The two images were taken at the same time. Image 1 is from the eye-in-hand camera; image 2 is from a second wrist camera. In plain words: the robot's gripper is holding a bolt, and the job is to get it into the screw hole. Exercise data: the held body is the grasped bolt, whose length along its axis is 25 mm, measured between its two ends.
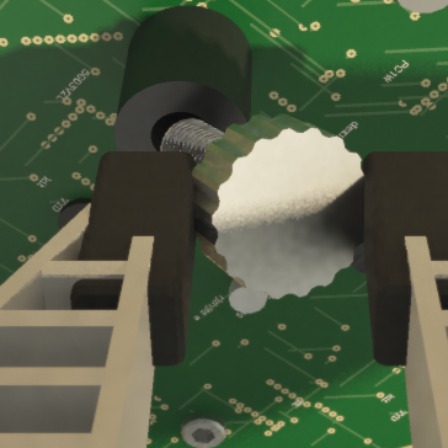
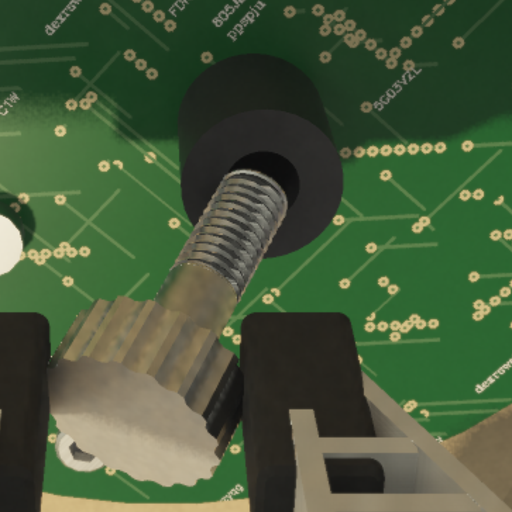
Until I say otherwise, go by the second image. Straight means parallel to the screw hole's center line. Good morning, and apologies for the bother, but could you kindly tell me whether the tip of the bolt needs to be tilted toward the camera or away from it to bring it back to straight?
Away
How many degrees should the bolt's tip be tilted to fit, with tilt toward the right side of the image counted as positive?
-28°
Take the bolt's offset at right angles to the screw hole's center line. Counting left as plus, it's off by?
0.6 mm
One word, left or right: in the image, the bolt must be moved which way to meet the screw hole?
right
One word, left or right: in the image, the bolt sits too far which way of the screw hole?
left
